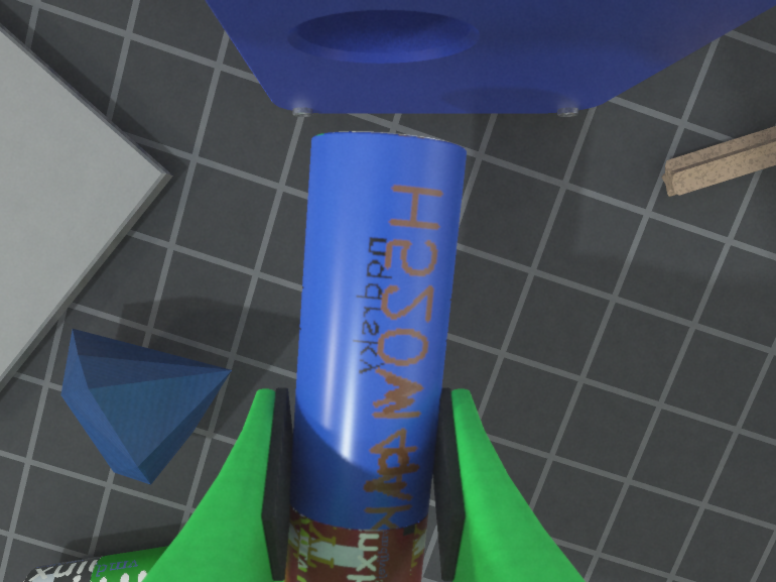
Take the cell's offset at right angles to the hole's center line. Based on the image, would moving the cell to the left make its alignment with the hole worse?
No
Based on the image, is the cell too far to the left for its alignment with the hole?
No
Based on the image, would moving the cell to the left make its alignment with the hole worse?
No
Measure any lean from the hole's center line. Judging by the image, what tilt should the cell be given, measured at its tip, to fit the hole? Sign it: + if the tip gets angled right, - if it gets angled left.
-4.6°
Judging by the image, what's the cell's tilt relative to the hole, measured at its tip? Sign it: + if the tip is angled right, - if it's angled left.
4.6°
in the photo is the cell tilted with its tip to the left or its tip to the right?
right
